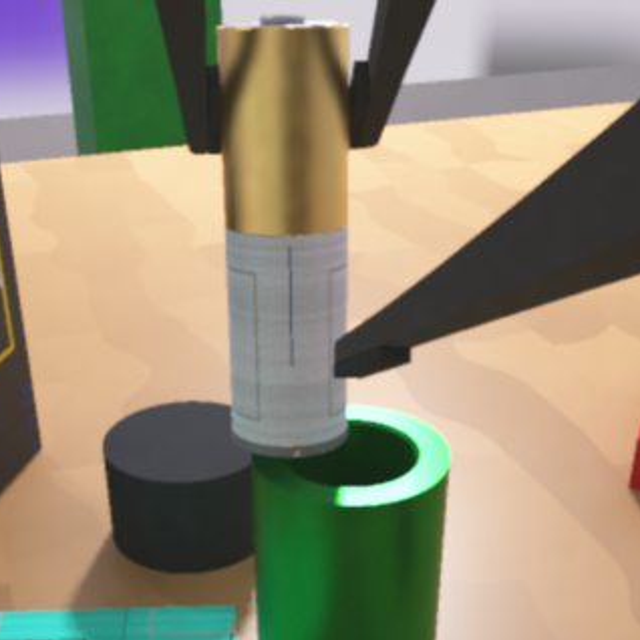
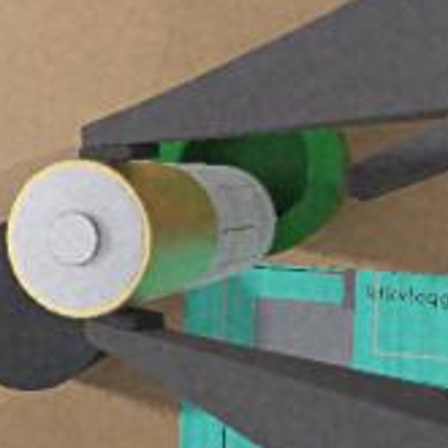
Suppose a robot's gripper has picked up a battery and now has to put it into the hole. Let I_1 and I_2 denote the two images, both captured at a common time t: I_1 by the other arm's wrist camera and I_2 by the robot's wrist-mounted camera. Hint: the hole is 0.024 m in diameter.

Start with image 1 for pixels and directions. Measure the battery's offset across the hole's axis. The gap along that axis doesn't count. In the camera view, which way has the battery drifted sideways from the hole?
To the left
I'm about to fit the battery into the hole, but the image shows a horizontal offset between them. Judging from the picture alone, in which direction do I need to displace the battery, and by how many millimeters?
Right, 11.1 mm.
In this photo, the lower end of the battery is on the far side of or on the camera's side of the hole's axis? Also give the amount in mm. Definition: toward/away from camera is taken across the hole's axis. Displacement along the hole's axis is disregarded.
Far side, 2.9 mm
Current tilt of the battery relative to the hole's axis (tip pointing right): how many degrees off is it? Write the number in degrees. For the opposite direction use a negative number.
+1
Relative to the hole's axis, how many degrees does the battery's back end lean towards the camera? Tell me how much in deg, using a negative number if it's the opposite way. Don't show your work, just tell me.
-7
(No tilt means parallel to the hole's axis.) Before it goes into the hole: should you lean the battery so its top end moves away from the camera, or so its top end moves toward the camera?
toward
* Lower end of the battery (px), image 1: (289, 436)
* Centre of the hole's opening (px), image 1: (350, 451)
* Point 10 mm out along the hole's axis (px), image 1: (351, 402)
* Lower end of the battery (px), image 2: (222, 220)
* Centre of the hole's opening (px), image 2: (244, 164)
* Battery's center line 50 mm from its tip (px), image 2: (129, 232)
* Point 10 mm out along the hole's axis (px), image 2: (236, 163)
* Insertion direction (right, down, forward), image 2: [0.31, 0.03, 0.95]
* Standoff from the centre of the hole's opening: 1.4 mm
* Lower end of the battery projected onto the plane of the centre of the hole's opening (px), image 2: (223, 220)
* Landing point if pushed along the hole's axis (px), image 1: (289, 443)
